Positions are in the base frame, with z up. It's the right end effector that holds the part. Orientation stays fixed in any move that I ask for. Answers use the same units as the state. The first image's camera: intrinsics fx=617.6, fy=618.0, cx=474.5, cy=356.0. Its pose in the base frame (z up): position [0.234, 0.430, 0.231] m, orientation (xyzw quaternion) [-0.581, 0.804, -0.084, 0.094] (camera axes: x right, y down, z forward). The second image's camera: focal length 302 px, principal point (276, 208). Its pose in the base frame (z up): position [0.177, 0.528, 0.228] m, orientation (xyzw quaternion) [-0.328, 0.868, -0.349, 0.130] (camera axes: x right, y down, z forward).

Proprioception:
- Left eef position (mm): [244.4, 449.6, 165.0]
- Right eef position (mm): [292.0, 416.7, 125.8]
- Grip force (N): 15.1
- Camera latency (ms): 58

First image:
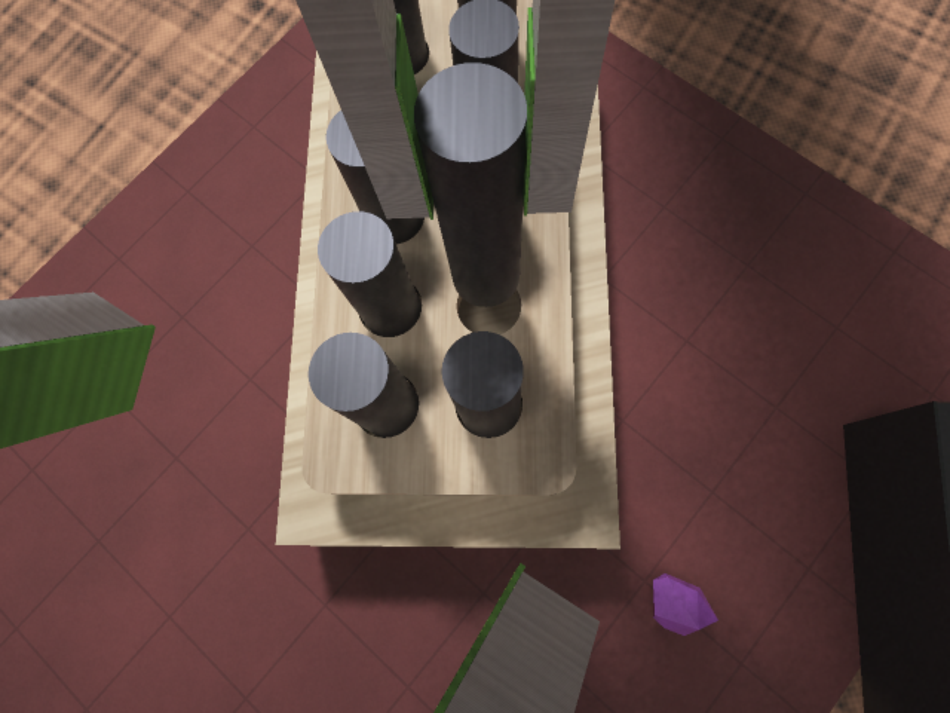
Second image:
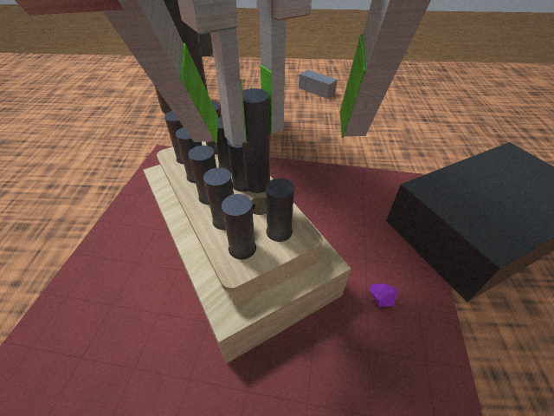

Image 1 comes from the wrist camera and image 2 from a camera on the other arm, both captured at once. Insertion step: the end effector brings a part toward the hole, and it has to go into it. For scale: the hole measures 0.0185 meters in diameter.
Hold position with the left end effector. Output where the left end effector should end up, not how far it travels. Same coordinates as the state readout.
[244.4, 449.6, 165.0]

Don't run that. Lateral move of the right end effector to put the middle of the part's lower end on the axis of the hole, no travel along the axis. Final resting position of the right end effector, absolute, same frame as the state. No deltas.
[290.9, 417.0, 125.8]
